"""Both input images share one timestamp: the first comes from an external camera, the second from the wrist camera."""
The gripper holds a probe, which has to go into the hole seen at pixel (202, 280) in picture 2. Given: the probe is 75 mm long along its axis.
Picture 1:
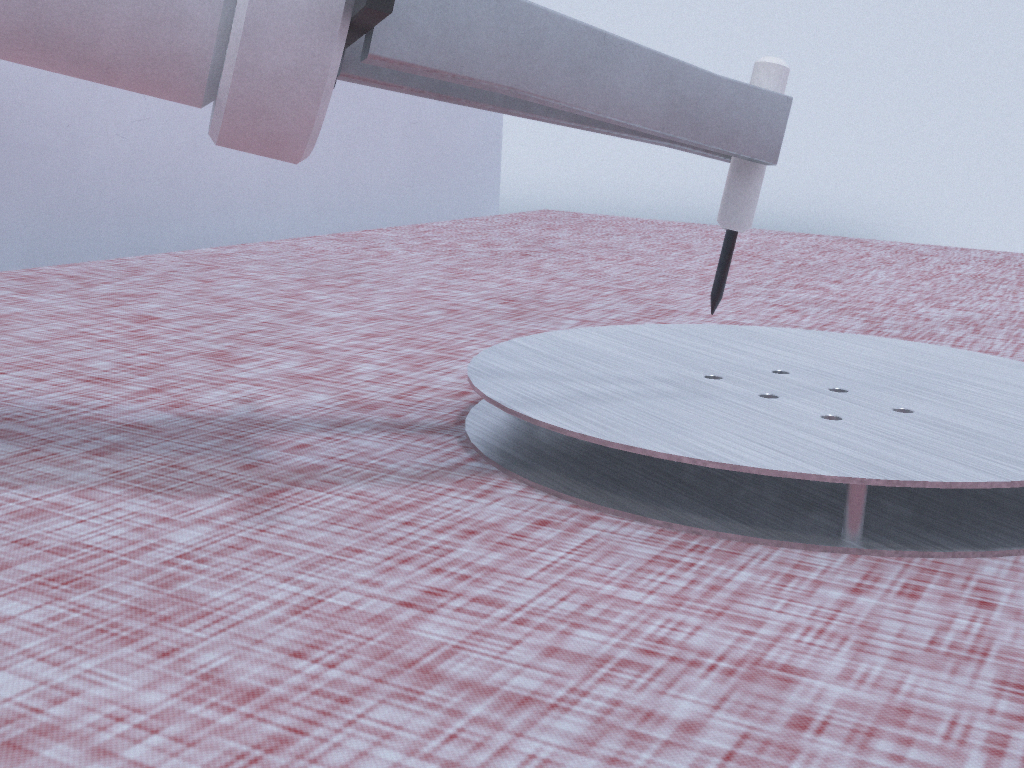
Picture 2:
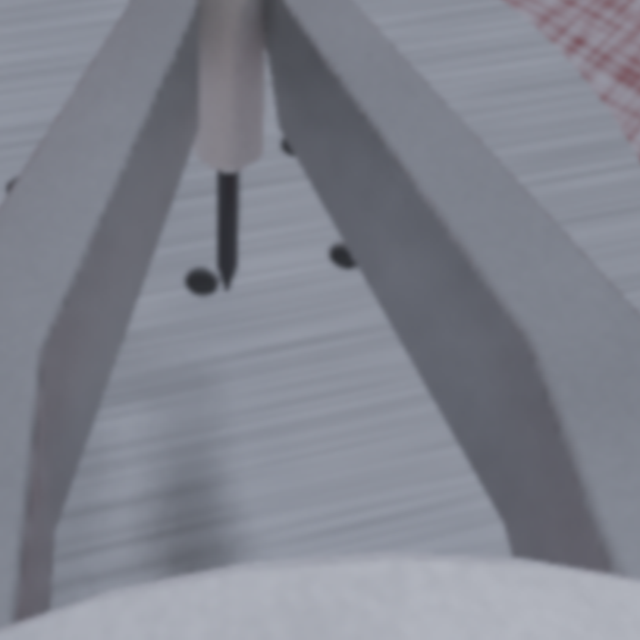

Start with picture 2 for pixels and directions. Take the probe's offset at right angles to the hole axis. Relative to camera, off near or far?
Near
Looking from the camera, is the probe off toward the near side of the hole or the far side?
Near side
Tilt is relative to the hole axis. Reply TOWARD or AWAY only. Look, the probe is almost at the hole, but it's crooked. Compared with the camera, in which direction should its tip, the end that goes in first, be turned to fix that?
AWAY
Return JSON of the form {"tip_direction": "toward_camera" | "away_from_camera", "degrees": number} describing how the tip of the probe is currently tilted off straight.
{"tip_direction": "toward_camera", "degrees": 11}
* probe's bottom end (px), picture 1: [711, 314]
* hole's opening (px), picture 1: [768, 396]
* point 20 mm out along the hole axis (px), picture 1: [774, 330]
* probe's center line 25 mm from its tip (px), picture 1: [732, 230]
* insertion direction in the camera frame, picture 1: [-0.05, 0.98, 0.22]
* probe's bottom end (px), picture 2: [226, 291]
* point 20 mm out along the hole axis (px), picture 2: [211, 206]
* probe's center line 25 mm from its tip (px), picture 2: [228, 159]
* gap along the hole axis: 24.9 mm
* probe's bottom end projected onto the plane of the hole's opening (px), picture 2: [213, 385]
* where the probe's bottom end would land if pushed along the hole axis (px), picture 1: [705, 397]
